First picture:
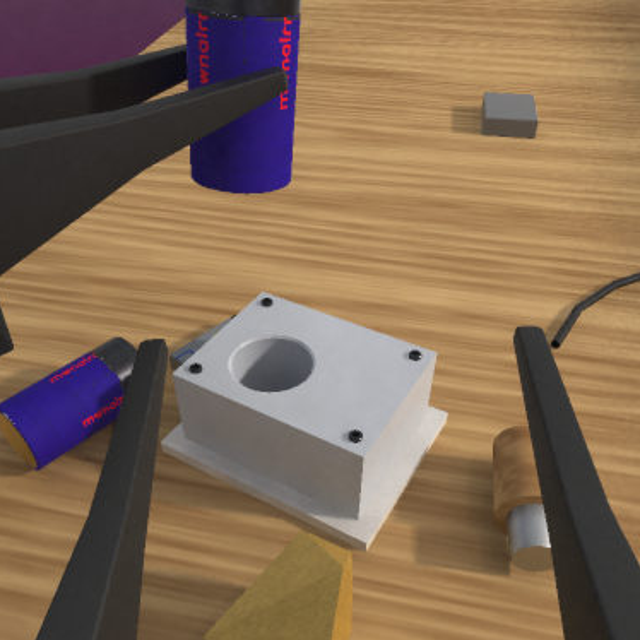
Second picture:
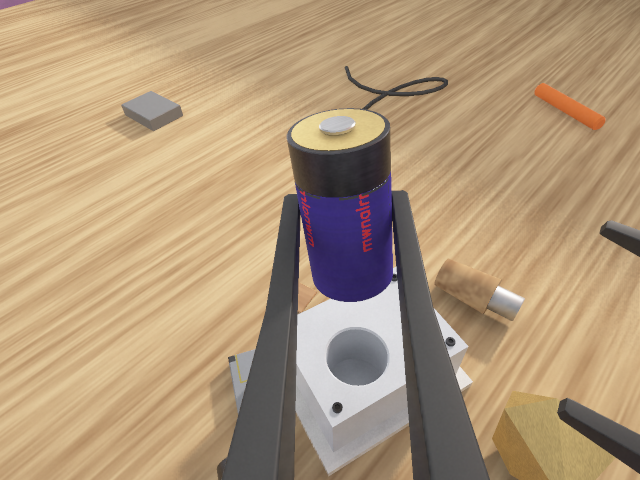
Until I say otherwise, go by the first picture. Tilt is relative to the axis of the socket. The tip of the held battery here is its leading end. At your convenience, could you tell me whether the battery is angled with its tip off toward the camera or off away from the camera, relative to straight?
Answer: Toward
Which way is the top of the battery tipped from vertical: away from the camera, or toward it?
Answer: away
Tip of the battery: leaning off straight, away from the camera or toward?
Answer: Toward
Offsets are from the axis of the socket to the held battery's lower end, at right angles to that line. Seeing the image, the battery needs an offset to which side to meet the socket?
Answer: The right
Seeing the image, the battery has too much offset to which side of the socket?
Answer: The left
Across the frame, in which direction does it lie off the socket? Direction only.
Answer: left
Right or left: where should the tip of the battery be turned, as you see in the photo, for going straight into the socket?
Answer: right
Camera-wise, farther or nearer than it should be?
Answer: Farther
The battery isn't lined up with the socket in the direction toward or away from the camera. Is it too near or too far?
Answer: Too far
